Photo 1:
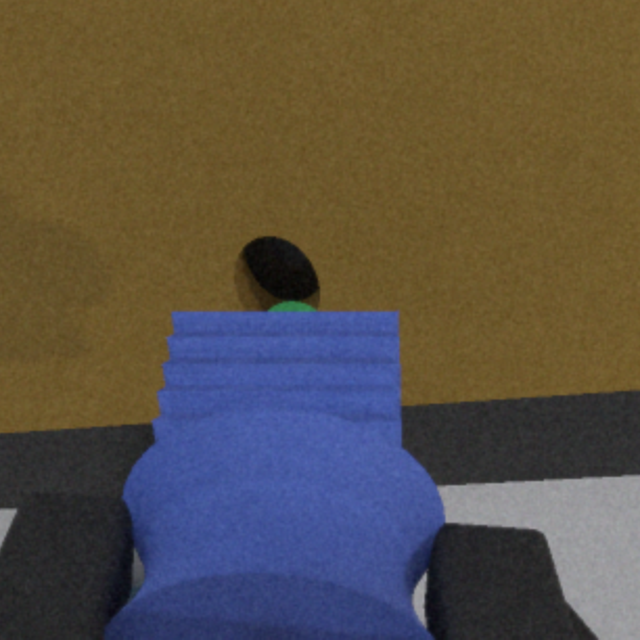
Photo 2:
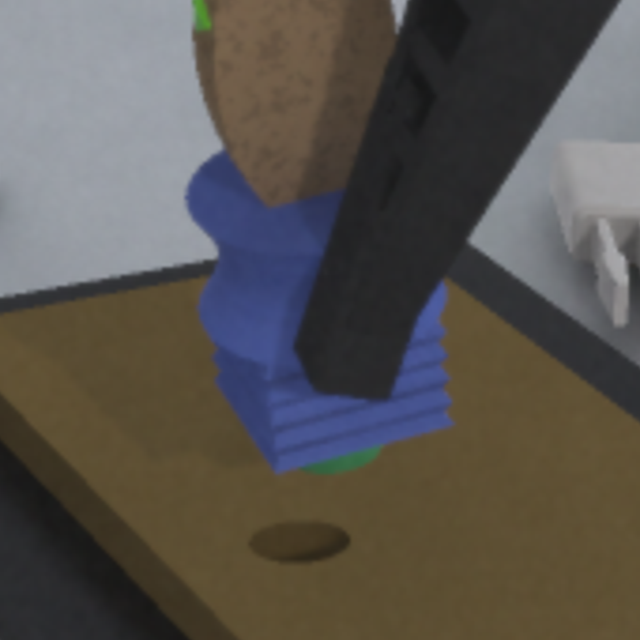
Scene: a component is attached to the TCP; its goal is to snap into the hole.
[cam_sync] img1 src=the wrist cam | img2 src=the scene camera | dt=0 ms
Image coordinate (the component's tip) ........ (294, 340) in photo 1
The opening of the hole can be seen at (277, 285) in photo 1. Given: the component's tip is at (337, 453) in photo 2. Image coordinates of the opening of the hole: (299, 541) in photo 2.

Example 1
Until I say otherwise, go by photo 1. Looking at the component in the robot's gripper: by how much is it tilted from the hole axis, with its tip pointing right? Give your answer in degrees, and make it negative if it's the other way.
-7

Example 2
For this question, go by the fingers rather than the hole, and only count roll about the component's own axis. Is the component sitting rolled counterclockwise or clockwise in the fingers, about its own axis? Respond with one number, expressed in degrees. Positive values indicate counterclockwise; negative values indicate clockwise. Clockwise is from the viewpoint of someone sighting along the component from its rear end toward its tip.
+6

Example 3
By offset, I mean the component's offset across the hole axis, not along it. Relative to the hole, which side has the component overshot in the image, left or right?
Right

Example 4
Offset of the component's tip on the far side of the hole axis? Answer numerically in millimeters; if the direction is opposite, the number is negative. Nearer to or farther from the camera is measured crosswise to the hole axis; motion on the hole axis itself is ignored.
-3.1

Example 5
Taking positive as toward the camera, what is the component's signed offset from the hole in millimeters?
+3.1 mm

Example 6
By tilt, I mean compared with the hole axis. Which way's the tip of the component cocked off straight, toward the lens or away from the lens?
Toward

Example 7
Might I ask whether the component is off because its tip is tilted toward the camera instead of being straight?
Yes

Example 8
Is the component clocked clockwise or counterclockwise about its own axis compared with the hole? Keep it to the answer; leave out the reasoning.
Clockwise

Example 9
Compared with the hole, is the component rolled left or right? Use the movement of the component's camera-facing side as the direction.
Right

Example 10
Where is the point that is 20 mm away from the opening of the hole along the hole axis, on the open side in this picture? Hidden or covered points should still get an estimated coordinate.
(242, 414)

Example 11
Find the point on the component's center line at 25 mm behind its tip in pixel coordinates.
(278, 586)

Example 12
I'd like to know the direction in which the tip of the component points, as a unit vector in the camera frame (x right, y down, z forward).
[0.06, -0.59, 0.81]

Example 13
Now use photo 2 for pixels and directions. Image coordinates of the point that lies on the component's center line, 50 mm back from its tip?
(295, 41)

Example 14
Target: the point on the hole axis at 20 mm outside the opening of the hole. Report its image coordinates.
(308, 374)

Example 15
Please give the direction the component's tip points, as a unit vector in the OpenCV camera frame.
[0.15, 0.91, 0.39]

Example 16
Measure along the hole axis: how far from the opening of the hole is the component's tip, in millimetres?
12.2 mm

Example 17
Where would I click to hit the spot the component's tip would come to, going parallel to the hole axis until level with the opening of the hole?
(331, 555)

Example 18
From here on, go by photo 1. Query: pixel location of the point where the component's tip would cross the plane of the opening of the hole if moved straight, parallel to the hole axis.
(311, 267)
